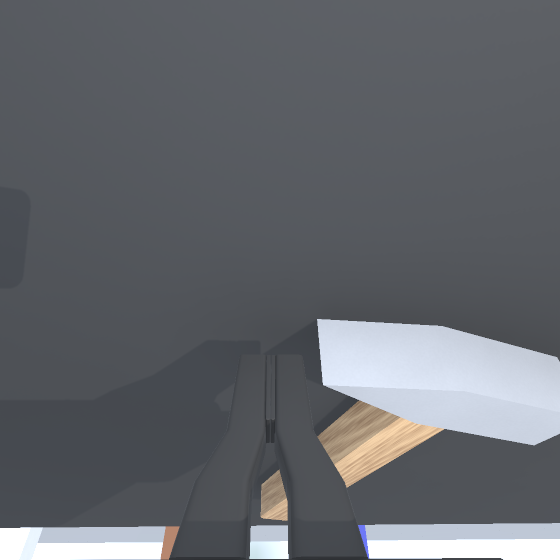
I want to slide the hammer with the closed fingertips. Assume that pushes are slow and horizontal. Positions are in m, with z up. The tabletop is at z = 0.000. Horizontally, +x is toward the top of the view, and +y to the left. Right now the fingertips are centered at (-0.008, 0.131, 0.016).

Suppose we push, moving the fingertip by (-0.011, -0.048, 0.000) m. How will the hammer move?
It slides, and turns clockwise by about 20° (seen from above).
